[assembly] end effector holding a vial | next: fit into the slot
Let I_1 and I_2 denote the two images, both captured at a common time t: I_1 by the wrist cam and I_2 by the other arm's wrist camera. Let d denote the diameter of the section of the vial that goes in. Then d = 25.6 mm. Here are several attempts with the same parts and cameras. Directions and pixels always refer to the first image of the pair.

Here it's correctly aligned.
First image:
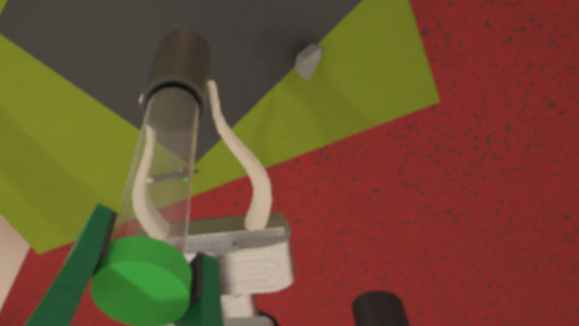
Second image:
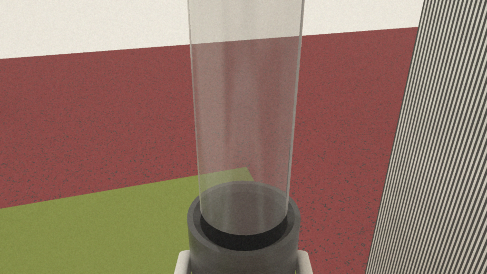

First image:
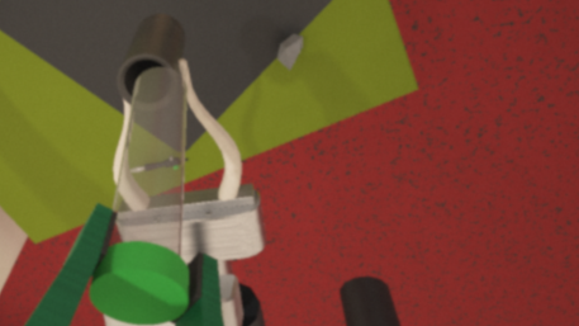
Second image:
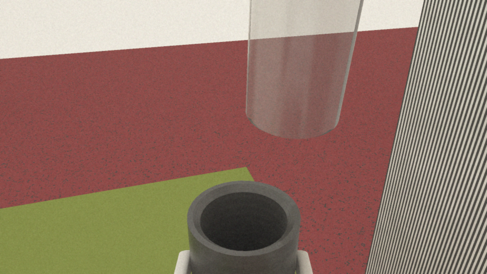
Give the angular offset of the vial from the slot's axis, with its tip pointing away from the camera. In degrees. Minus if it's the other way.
-5

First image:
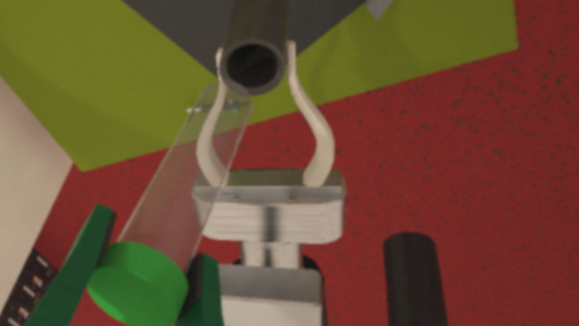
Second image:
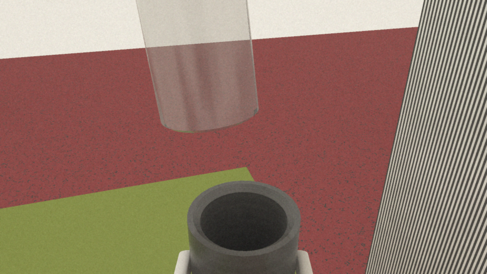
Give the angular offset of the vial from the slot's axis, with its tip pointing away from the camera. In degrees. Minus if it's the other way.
5

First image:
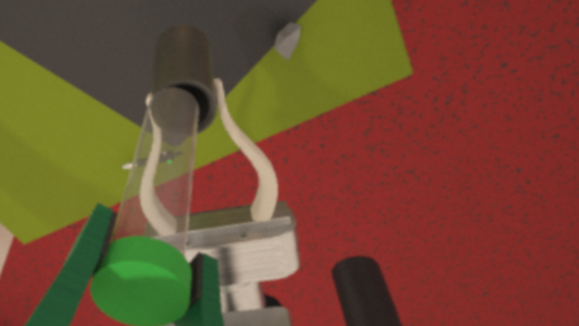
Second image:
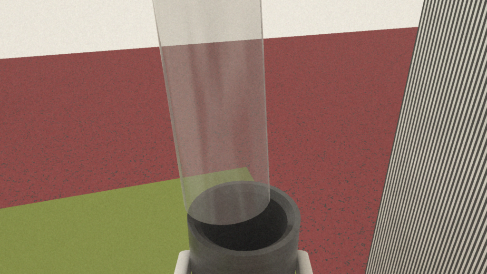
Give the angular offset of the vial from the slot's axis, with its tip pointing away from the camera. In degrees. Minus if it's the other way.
4

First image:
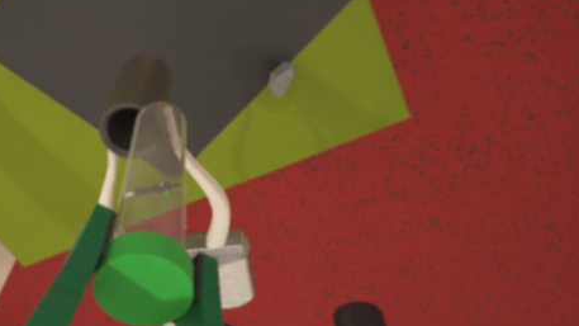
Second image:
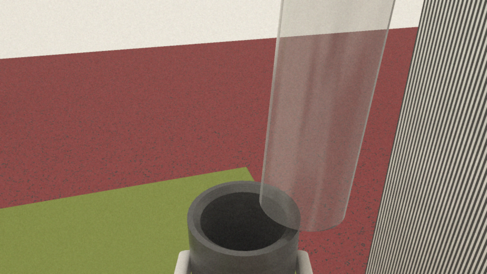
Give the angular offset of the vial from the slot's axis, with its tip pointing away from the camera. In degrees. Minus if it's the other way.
4
